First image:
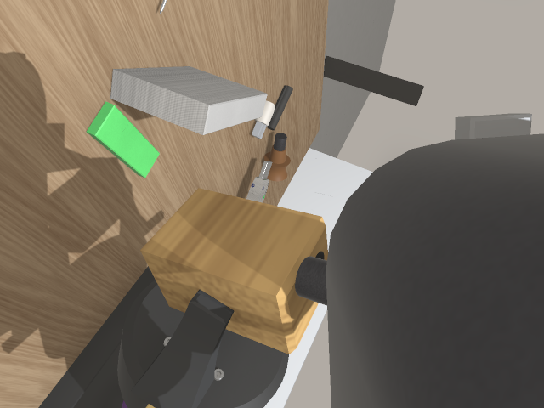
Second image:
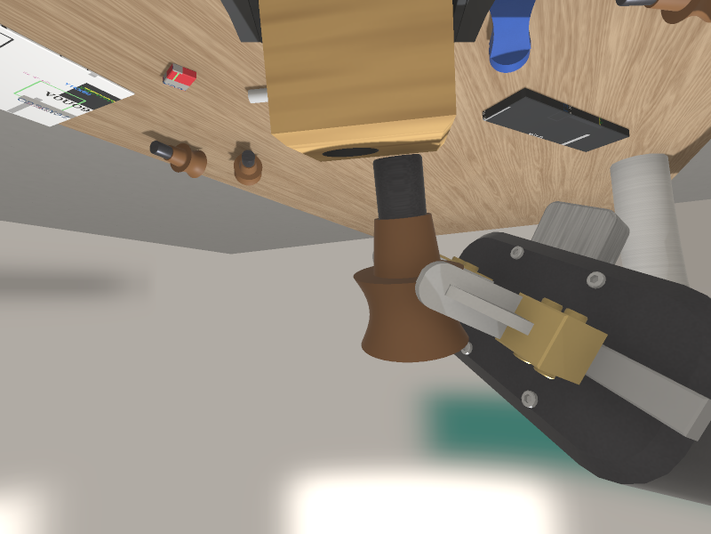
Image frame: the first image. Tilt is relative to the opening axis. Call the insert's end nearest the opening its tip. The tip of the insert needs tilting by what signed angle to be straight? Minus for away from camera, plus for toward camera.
+3°
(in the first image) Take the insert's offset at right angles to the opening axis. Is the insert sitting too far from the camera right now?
No
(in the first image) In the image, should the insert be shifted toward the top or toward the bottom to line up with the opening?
Toward the top
